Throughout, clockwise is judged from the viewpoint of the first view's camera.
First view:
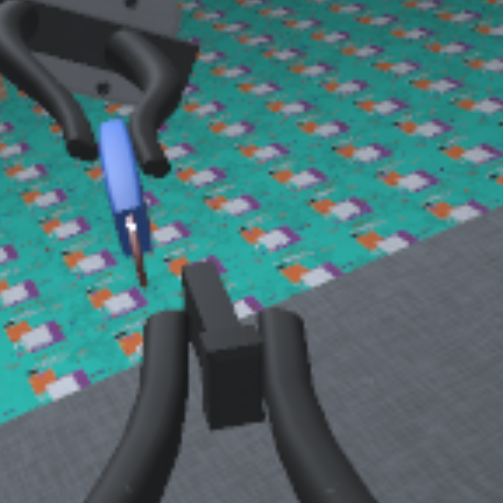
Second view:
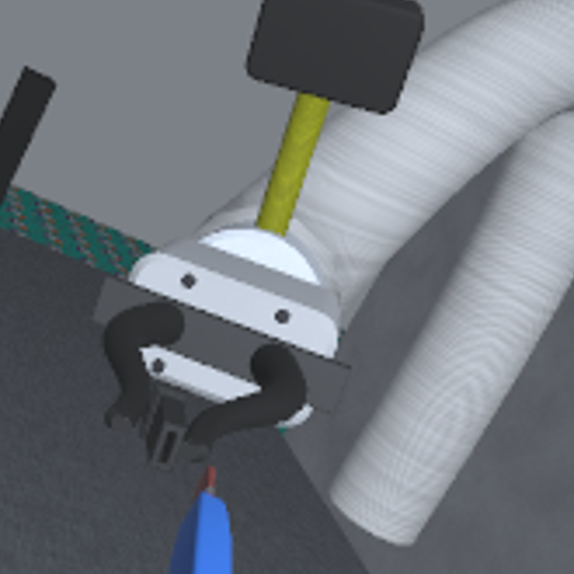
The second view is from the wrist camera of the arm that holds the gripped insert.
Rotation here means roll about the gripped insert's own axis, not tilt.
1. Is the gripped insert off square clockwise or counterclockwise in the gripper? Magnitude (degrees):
Counterclockwise, 30°
